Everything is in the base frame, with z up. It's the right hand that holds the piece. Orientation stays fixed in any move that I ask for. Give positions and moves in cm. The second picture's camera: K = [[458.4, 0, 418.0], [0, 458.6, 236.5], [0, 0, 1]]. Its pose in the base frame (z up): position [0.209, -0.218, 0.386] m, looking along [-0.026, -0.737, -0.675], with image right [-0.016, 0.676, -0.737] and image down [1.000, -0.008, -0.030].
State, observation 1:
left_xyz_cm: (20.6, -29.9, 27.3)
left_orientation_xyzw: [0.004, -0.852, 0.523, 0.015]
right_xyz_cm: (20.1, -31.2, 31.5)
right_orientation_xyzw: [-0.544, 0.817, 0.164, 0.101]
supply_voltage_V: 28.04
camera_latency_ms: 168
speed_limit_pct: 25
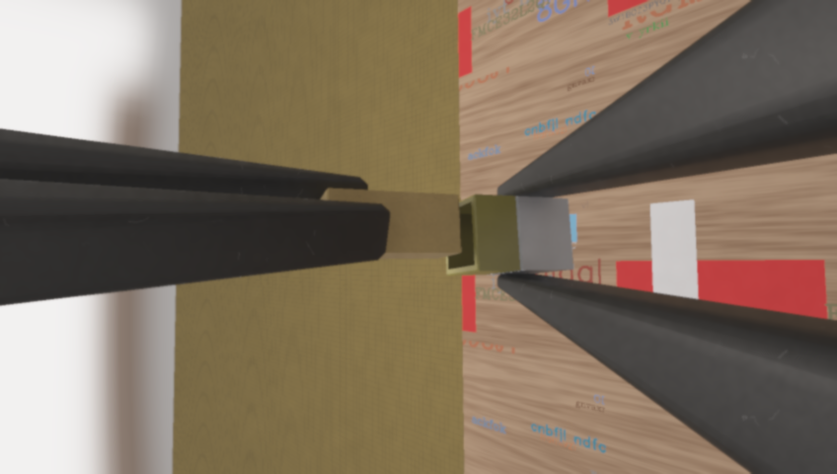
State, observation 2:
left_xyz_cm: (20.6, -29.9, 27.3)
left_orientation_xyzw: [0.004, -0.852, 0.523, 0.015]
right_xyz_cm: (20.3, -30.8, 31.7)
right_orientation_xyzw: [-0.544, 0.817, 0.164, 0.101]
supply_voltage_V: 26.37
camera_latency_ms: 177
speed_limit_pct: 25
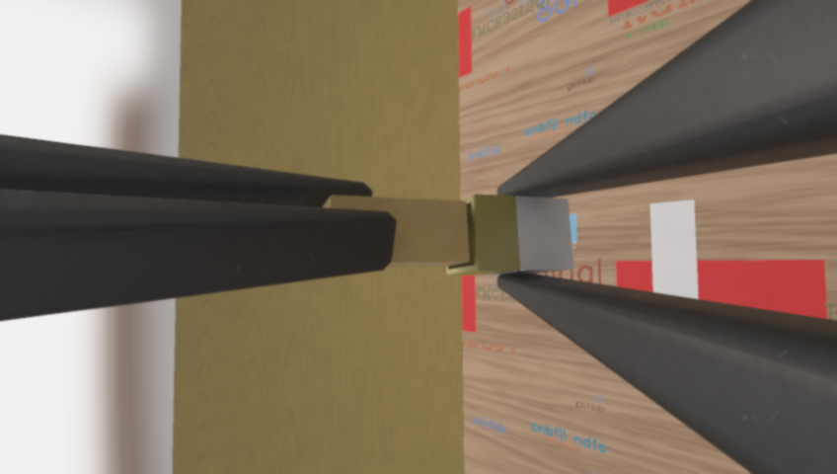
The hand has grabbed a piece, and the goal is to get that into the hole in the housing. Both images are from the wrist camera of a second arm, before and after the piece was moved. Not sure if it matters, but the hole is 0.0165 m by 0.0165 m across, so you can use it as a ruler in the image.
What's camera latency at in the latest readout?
177 ms
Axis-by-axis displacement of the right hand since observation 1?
(0.2, 0.4, 0.2)
